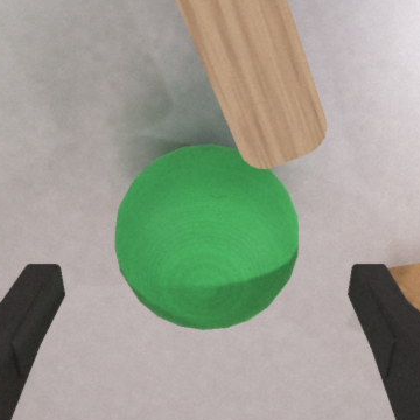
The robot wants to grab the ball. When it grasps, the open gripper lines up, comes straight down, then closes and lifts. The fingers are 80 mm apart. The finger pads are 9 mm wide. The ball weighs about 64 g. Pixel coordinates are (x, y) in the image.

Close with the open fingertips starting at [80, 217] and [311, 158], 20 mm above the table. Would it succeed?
Yes.
